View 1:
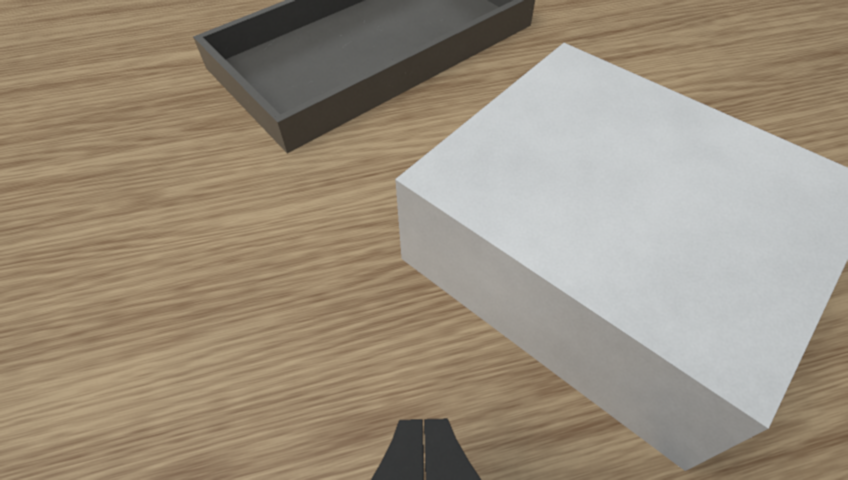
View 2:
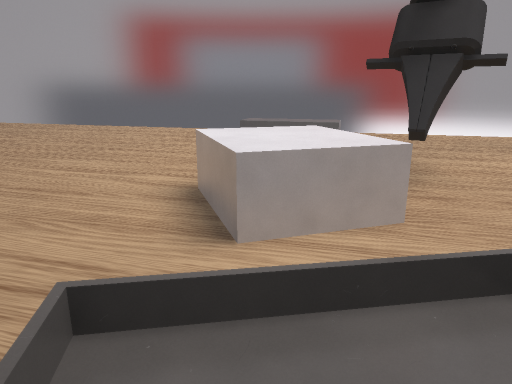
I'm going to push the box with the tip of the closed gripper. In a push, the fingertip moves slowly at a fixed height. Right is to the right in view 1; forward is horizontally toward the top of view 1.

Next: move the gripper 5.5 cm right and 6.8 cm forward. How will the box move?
It slides along with almost no turn.
